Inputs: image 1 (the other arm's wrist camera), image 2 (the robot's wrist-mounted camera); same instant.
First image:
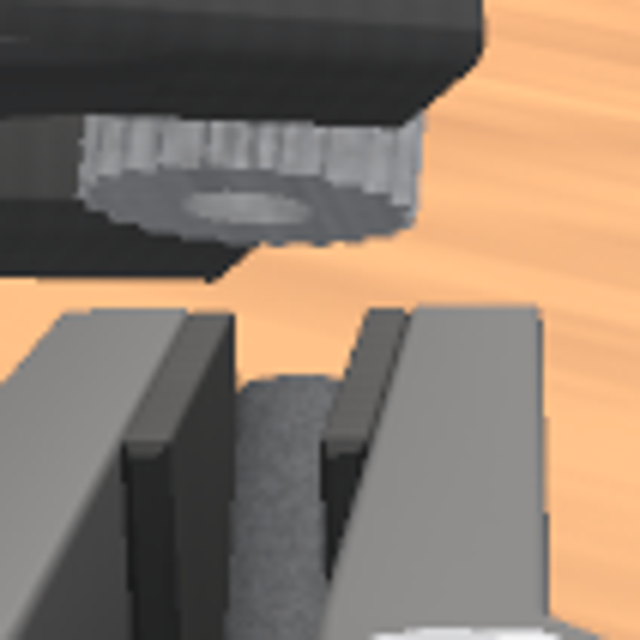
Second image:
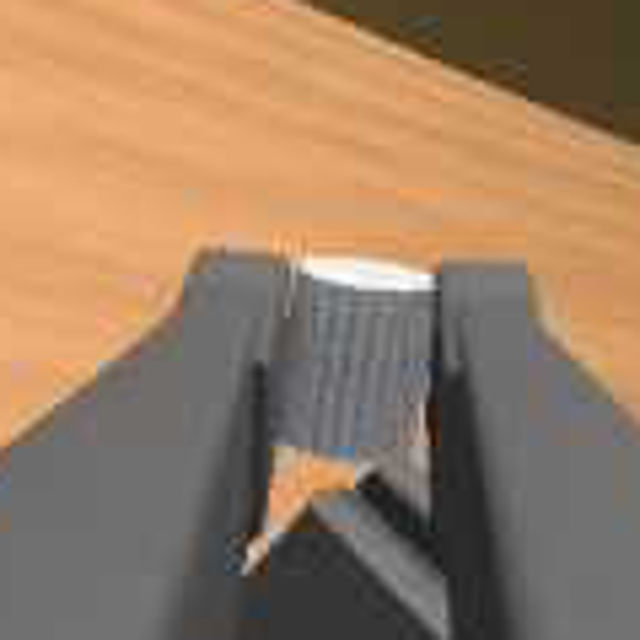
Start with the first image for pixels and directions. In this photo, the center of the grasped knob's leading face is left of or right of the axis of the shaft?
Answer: left
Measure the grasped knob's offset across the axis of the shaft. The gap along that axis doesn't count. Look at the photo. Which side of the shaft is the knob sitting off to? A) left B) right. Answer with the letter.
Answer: A
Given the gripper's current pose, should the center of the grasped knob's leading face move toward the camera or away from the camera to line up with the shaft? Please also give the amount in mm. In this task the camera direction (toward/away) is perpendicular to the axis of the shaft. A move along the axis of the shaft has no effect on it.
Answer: 2 mm away
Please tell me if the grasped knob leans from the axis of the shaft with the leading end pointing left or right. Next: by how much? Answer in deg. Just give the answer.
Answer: 2° left
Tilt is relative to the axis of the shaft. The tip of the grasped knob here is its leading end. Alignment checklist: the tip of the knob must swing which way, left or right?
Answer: right
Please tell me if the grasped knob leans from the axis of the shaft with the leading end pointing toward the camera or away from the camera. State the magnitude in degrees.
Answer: 4° away
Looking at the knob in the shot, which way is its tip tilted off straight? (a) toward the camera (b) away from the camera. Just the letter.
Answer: b
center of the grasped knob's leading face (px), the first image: [248, 208]
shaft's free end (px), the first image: [305, 391]
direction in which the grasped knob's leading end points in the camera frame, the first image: [-0.04, 0.95, -0.32]
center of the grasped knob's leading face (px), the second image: [344, 440]
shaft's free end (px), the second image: [335, 495]
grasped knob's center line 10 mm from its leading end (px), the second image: [357, 350]
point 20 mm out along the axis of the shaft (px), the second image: [343, 320]
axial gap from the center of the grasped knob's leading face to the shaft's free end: 8 mm
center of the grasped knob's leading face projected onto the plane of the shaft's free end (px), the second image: [340, 506]
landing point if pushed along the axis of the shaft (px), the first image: [239, 379]
